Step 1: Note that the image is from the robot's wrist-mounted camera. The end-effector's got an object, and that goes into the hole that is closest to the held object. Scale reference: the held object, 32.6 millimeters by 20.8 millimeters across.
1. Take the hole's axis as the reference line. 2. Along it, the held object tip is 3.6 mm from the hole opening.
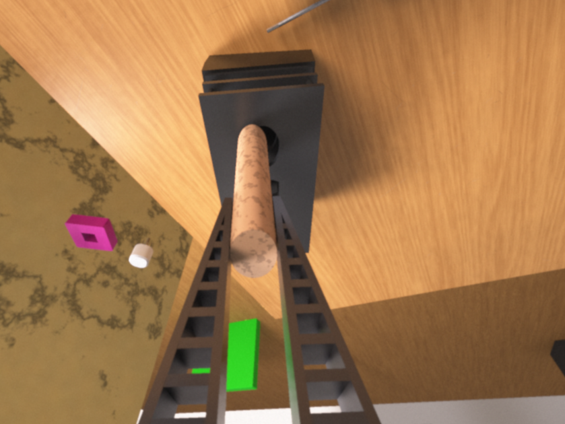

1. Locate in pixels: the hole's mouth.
(263, 148)

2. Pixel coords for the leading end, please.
(252, 145)

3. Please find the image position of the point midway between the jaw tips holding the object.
(252, 203)

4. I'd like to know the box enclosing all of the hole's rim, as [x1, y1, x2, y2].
[246, 125, 279, 168]

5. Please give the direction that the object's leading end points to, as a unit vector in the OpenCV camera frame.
[-0.01, -0.62, 0.78]

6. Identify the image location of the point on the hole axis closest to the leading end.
(263, 150)

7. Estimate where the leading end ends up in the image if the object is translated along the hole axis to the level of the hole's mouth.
(252, 143)

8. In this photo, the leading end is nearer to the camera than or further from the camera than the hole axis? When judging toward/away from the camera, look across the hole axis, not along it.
nearer

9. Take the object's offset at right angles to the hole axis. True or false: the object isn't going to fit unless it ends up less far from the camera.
False

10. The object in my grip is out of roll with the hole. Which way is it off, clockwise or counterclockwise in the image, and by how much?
Clockwise, by 3°.

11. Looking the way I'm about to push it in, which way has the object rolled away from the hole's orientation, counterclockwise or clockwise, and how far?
Clockwise, 3°.

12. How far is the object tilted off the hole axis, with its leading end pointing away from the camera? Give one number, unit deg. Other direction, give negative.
3

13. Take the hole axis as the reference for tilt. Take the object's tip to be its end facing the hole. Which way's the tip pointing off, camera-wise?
Away from the camera.

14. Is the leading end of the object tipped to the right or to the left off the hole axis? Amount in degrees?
right, 1°

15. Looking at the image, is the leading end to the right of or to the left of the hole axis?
left

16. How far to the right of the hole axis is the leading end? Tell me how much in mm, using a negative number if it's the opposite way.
-8

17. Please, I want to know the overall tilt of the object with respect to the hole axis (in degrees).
3°
